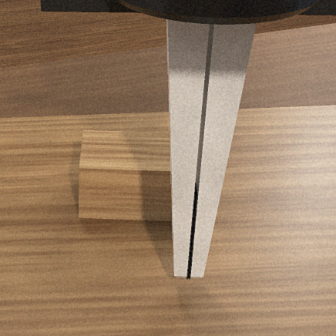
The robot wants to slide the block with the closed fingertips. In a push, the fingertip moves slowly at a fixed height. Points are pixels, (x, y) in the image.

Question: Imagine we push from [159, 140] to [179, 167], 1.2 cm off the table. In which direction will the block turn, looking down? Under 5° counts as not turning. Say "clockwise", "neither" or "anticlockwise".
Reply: clockwise

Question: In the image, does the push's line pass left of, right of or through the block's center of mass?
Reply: Right of it

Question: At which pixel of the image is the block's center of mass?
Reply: [135, 174]

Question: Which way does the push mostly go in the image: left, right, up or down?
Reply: down
